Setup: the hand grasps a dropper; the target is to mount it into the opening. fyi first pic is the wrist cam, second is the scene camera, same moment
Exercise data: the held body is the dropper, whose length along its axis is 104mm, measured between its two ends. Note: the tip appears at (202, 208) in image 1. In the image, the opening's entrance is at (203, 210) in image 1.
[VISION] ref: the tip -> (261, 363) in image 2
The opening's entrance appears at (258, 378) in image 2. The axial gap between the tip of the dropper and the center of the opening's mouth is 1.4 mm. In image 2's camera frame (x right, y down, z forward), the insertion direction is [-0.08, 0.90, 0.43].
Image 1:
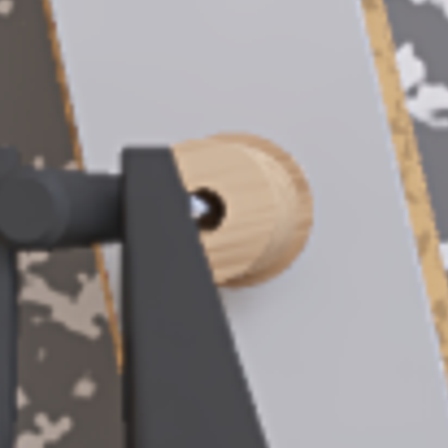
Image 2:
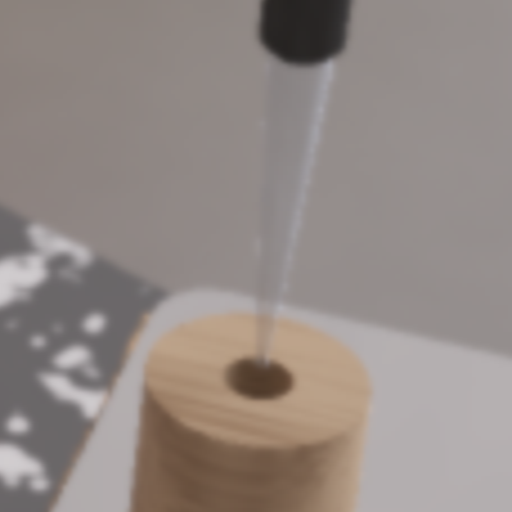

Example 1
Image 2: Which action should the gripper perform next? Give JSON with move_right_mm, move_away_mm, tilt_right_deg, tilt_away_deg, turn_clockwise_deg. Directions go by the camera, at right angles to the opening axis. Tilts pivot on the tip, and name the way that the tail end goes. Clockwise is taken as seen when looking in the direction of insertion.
{"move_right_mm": -0.1, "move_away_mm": -0.2, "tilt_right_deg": 0, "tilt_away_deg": 0, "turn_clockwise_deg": 0}
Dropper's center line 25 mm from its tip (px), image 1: (172, 208)
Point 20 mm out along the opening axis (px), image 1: (180, 210)
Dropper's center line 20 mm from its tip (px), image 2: (286, 164)
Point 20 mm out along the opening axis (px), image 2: (282, 179)
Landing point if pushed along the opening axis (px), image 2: (259, 376)
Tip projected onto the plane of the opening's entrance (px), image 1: (203, 208)
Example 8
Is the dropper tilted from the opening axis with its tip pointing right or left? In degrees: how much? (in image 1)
0 degrees
